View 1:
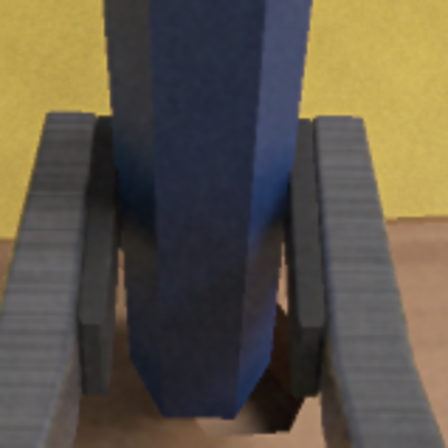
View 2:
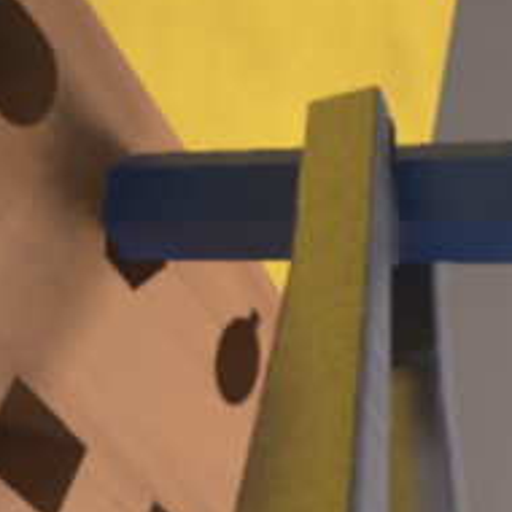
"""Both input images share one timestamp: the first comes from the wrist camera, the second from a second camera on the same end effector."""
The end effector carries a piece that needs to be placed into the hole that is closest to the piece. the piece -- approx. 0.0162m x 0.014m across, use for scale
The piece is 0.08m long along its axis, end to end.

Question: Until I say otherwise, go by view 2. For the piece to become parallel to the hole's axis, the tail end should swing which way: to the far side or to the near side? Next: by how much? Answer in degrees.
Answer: 1° to the near side

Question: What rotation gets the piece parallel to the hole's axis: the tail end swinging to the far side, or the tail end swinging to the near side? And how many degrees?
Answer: 1° to the near side

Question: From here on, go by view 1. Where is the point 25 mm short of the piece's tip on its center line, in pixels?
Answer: (202, 262)

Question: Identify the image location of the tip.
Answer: (200, 360)

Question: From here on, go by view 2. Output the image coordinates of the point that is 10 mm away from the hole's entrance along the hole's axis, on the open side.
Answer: (196, 230)

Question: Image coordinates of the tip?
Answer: (133, 205)

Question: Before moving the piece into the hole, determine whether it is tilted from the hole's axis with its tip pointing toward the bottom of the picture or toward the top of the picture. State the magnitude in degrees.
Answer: 1° down

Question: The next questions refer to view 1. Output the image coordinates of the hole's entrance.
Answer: (243, 367)

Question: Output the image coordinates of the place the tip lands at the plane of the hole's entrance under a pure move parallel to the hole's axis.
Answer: (200, 364)

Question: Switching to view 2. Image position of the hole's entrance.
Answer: (139, 229)

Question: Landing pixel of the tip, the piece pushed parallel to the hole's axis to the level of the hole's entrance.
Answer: (126, 205)

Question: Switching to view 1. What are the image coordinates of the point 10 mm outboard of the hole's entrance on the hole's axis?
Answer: (246, 333)

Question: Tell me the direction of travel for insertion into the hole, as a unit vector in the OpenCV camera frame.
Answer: [-0.03, 0.56, 0.83]

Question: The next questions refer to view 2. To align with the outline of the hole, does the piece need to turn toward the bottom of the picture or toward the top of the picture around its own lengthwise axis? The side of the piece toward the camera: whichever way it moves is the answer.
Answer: down

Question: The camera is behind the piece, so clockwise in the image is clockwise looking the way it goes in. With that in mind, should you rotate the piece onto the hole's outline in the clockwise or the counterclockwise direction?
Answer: Rotate it in the counterclockwise direction.

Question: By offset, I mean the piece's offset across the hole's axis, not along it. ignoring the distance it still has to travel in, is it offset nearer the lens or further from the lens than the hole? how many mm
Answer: nearer the lens, 4 mm

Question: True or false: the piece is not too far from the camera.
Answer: True

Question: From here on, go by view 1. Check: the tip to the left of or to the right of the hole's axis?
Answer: left
